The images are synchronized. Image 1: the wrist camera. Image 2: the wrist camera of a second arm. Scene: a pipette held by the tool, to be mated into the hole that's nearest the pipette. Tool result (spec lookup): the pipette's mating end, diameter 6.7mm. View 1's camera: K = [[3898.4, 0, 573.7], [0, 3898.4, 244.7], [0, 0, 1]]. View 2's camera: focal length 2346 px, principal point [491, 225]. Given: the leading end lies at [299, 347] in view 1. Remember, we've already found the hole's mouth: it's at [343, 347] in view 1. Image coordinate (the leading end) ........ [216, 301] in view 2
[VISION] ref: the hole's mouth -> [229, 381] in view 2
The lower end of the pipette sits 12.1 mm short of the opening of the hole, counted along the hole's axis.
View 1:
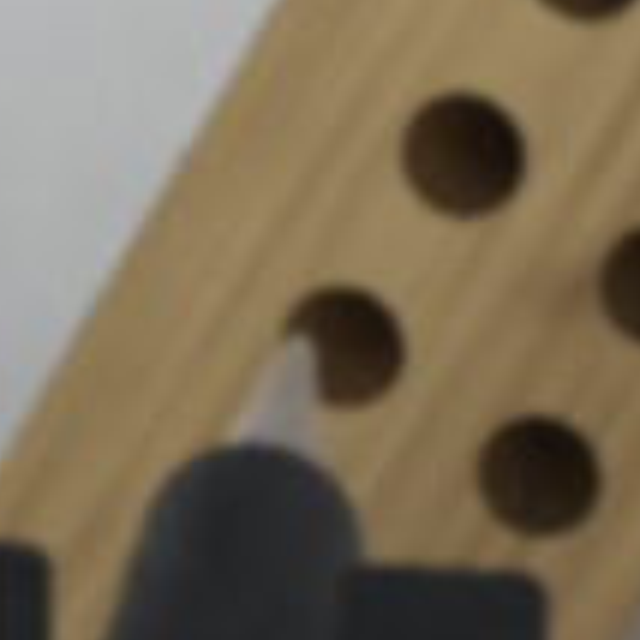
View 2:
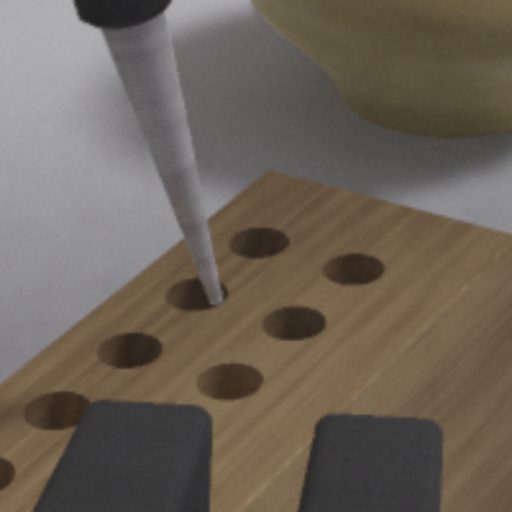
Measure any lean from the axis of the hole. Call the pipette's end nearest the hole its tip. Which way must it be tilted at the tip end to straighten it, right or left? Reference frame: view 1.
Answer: right
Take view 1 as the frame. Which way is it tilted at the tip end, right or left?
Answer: left
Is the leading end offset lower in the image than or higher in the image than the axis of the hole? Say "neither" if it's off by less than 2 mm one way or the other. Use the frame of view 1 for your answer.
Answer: higher
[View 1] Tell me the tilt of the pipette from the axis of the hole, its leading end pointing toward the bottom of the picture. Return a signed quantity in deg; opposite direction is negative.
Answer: -1
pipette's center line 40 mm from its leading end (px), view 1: [242, 584]
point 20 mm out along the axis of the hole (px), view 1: [249, 435]
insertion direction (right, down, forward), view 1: [0.18, -0.20, 0.96]
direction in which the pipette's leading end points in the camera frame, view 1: [-0.01, -0.23, 0.97]
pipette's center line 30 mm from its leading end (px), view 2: [141, 48]
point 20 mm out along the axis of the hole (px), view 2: [218, 223]
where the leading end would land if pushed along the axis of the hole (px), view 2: [223, 396]
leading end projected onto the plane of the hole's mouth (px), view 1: [353, 298]
